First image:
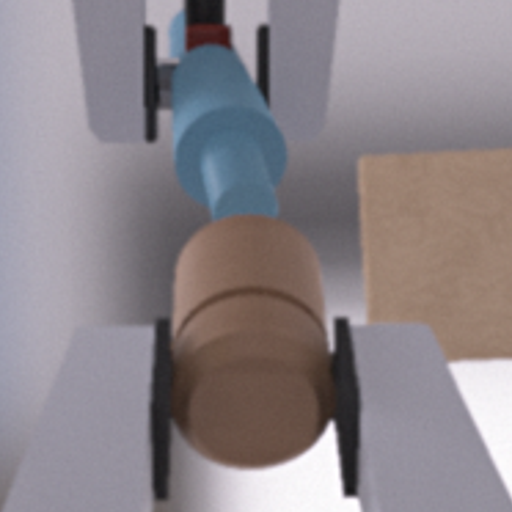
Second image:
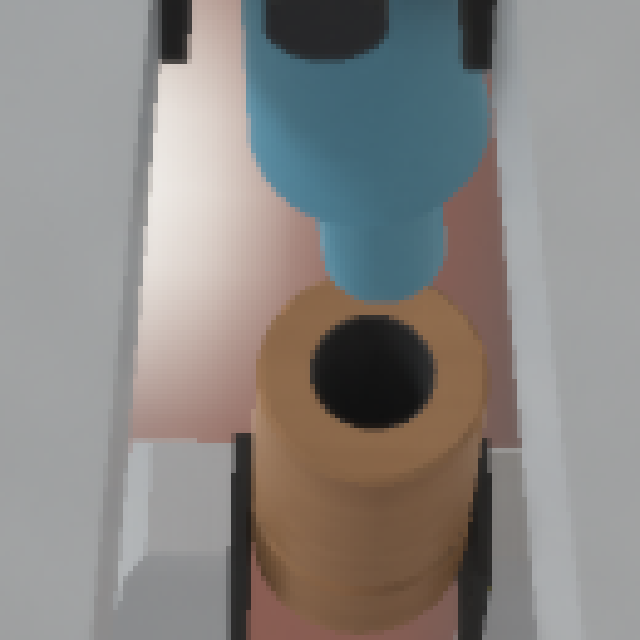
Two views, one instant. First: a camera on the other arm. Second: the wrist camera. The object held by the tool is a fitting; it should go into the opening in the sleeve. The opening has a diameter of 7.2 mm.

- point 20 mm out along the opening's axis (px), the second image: (389, 201)
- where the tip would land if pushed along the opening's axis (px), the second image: (373, 371)
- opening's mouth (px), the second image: (373, 371)
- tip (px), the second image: (384, 250)
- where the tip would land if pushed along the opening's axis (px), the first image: (248, 277)
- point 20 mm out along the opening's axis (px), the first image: (245, 190)
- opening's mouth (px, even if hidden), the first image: (248, 277)
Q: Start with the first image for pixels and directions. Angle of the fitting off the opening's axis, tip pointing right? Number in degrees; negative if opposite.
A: +6
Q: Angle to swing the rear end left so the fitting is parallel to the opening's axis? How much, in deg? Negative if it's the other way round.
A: -6
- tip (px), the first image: (245, 212)
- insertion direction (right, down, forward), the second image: [-0.04, 0.64, 0.76]
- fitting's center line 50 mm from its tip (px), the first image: (200, 48)
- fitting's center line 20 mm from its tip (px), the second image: (362, 56)
